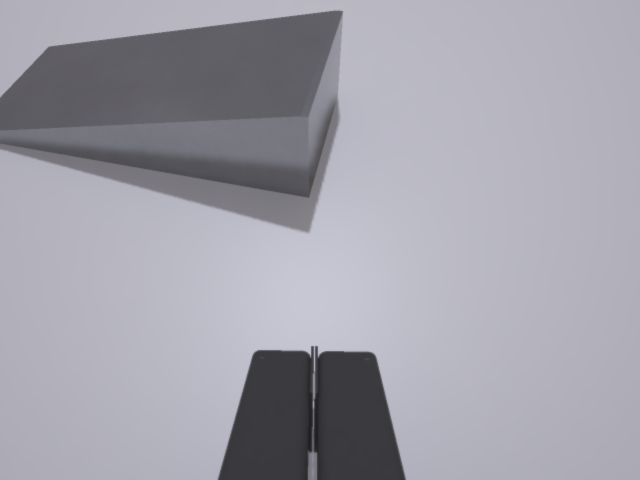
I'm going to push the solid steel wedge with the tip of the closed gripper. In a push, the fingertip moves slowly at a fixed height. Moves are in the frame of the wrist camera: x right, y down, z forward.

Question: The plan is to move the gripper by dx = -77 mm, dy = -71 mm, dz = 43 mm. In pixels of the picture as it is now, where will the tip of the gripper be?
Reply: (69, 103)

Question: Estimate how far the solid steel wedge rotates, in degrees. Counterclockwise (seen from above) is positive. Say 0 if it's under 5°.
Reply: -14
